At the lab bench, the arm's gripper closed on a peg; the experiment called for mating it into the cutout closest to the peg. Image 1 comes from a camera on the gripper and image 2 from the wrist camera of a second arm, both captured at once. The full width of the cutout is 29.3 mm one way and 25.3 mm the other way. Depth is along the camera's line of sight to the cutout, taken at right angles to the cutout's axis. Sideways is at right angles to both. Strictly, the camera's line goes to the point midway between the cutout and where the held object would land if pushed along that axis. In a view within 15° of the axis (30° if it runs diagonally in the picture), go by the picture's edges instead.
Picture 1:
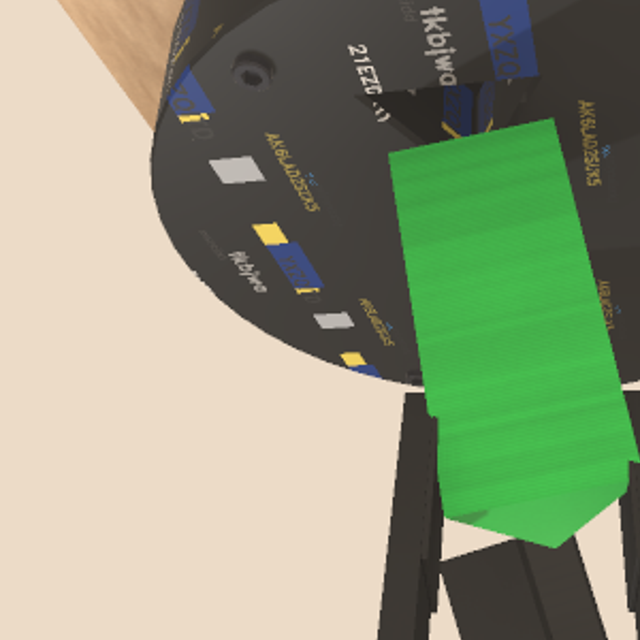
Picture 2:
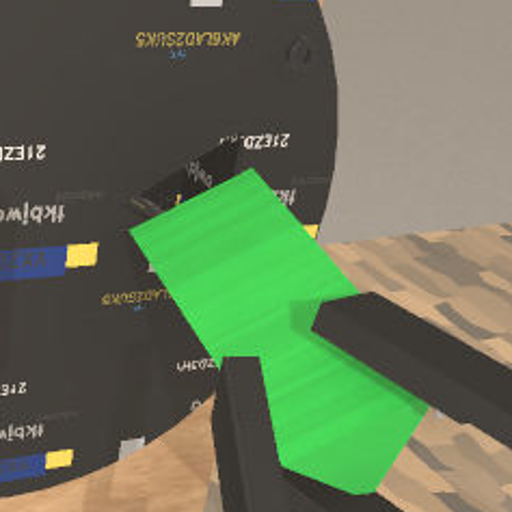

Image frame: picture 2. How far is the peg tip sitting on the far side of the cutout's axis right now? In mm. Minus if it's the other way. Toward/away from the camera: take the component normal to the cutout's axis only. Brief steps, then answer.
Picture 2: tip at (197, 227), cutout at (198, 199)
Picture 1: tip at (477, 168), cutout at (457, 125)
Let g be the gap along the axis, d the offset away from picture 2's camera, and s the offset downward in picture 2
s ≈ 4.4 mm
In picture 2 it looks 3.8 mm out along the axis: 0.61 g + 0.8 d - 0.01 s = 3.8
In picture 1 it looks 7.1 mm out along the axis: 0.75 g - 0.6 d + 0.28 s = 7.1
Solving: g = 7.2 mm, d = -0.7 mm
Answer: -0.7

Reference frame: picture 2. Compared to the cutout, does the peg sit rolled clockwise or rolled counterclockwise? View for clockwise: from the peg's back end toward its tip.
clockwise

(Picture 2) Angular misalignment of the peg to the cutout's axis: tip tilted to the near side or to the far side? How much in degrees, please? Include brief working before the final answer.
Tip at (197, 227)
50 mm back along its center line: (315, 386)
If it were straight, that would be at (329, 347)
The difference has a component of 21.2 px to the far side
At about 3.73 px/mm, that's 21.2 / 3.73 = 5.7 mm
Its back end leans asin(5.7 / 50) = 7° that way, so its tip points to the near side
Answer: 7° to the near side

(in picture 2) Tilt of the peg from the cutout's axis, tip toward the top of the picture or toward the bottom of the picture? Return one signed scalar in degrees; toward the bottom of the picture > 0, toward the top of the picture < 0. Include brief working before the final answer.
Tip at (197, 227)
50 mm back along its center line: (315, 386)
If it were straight, that would be at (329, 347)
The difference has a component of 39.4 px toward the bottom of the picture
At about 5.79 px/mm, that's 39.4 / 5.79 = 6.8 mm
Its back end leans asin(6.8 / 50) = 8° that way, so its tip points toward the top of the picture
Answer: -8
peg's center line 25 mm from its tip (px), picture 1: (501, 284)
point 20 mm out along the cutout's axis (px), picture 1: (455, 218)
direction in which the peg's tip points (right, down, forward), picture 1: [-0.18, -0.90, 0.40]
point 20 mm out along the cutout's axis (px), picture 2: (243, 238)
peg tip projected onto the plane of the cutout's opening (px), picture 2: (182, 213)
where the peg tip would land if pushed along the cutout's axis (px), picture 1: (478, 135)

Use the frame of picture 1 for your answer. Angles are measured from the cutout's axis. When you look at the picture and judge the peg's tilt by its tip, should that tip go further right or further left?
The tip should go further right.

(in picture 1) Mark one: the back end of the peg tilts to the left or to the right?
right
